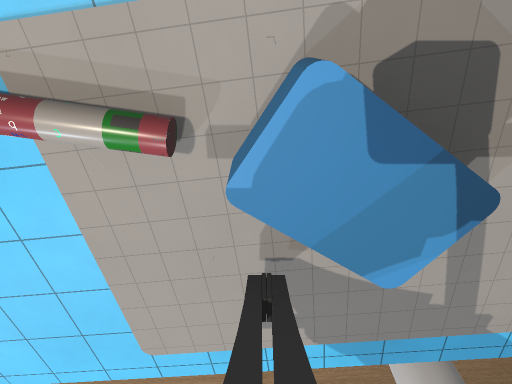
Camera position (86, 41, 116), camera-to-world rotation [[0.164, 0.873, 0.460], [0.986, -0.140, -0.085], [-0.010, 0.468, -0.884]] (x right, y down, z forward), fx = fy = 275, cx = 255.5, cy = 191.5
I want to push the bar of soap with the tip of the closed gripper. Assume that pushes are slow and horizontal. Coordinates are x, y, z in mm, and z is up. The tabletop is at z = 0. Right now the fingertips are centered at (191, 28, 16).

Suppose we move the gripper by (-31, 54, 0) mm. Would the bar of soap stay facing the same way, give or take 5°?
No.
